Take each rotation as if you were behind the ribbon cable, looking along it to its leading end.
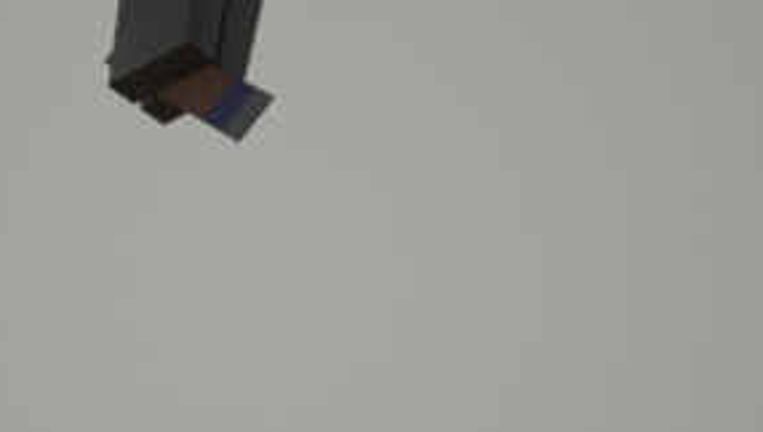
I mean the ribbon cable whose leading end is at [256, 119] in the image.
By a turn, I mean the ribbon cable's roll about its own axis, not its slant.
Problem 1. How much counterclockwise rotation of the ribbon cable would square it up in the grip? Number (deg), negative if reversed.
-5
